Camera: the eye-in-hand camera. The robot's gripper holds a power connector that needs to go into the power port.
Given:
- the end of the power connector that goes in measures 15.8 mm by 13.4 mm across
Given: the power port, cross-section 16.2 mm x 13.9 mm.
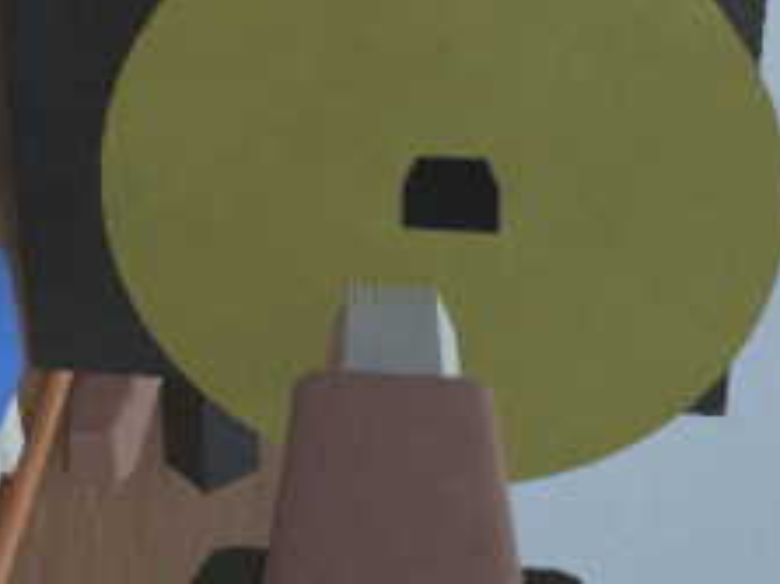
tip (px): (392, 339)
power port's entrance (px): (450, 194)

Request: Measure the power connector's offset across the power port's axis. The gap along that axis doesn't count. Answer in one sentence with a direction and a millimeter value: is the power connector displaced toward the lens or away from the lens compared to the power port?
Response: It is displaced 10.2 mm toward the lens.

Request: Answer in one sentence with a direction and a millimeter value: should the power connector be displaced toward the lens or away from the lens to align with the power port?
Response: It should be displaced 10.2 mm away from the lens.

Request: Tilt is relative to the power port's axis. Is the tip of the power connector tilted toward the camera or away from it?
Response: away

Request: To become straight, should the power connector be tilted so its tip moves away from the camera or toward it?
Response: It should be tilted so its tip moves toward the camera.

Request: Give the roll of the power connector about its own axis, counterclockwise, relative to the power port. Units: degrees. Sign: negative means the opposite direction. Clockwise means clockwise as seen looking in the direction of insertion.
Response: 1

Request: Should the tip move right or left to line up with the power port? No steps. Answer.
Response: right
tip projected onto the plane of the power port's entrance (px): (392, 142)
